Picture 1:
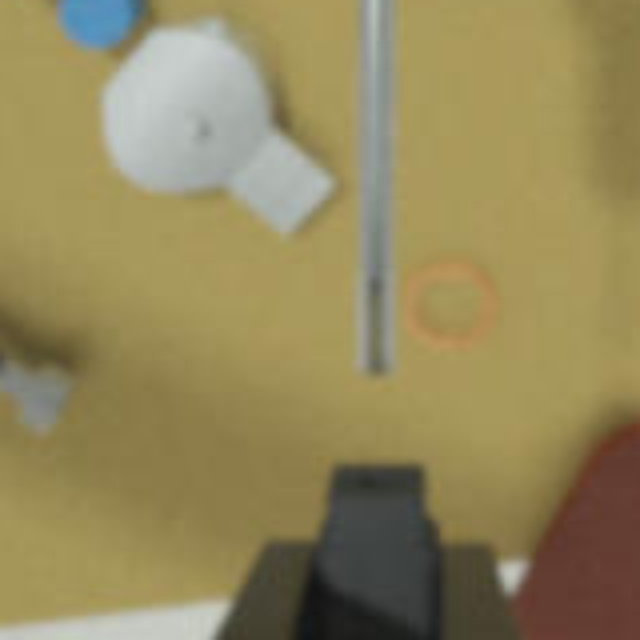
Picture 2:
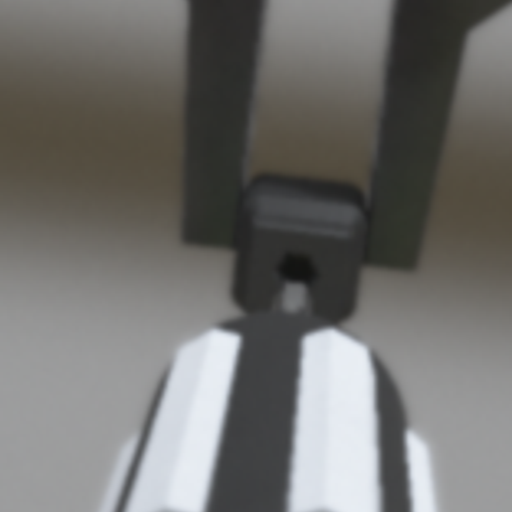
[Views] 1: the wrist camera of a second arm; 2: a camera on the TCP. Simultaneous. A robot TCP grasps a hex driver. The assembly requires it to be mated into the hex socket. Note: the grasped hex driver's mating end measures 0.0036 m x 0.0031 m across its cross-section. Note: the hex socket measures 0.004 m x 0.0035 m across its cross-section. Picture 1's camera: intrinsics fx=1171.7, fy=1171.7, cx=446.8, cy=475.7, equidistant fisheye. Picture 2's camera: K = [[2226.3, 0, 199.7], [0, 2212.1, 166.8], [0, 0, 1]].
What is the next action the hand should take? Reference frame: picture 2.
It's lined up and straight, so guide it straight in.
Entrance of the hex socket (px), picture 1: (377, 479)
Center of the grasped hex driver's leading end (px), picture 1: (376, 372)
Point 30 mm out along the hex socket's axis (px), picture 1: (376, 187)
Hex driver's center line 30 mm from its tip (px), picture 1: (376, 68)
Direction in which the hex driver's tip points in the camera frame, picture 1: [-0.01, 0.93, 0.37]
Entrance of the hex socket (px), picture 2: (296, 273)
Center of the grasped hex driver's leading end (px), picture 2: (293, 299)
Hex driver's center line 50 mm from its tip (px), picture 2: (276, 448)
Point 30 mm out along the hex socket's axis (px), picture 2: (287, 344)
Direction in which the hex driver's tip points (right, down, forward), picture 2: [0.07, -0.15, 0.99]
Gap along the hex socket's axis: 0.0114 m
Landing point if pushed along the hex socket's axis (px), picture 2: (296, 274)
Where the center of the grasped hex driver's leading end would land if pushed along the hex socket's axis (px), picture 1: (377, 478)
